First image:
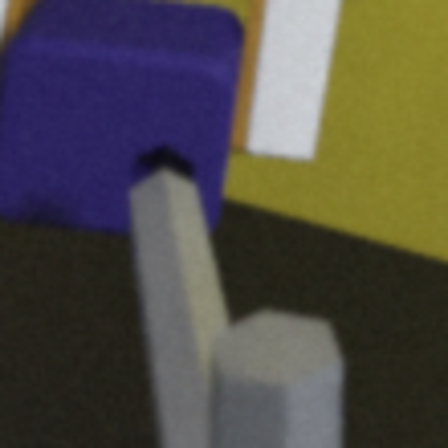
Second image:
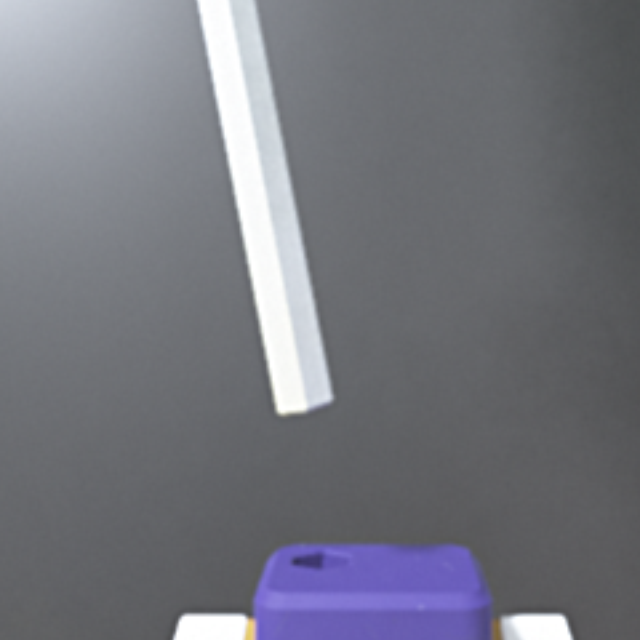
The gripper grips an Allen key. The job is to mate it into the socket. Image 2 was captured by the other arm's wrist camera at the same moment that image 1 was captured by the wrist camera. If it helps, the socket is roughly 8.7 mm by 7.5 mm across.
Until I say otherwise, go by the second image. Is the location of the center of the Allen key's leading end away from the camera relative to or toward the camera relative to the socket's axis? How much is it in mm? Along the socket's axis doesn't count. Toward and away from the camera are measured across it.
toward, 7 mm
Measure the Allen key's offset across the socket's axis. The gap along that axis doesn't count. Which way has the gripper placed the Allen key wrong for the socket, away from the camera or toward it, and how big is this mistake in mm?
Toward the camera, 7 mm.
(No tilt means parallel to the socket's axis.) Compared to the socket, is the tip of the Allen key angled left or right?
Right.
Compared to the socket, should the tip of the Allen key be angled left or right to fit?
Left.
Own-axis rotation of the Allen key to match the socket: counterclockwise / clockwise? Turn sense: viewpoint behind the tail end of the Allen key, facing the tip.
clockwise
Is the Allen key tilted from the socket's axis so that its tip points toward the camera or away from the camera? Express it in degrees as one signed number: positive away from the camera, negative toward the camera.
+1.2
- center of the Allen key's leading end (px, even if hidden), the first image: (162, 203)
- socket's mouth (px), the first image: (160, 179)
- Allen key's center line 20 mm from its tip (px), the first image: (179, 298)
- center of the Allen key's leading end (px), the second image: (305, 407)
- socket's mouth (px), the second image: (321, 559)
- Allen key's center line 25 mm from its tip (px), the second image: (268, 216)
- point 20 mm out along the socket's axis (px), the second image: (322, 406)
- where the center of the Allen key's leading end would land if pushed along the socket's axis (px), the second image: (304, 576)
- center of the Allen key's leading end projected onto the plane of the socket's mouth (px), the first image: (182, 123)
